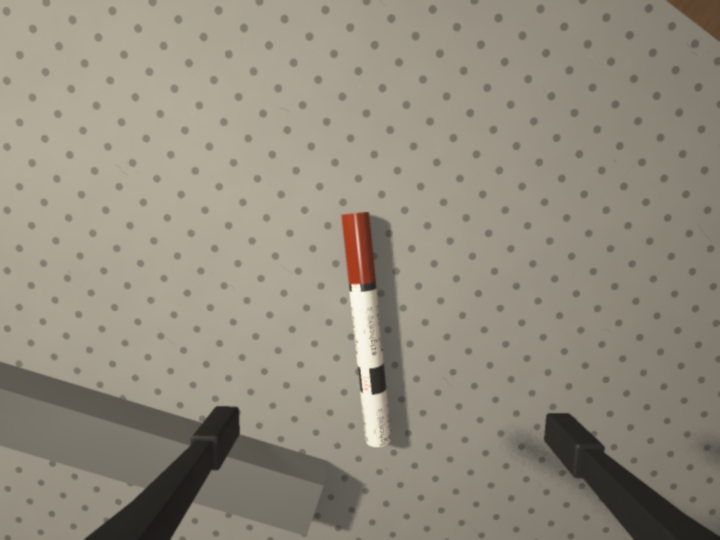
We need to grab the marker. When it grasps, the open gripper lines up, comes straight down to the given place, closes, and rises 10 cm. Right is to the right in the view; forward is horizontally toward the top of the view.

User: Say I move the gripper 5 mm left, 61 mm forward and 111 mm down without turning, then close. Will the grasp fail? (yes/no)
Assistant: no
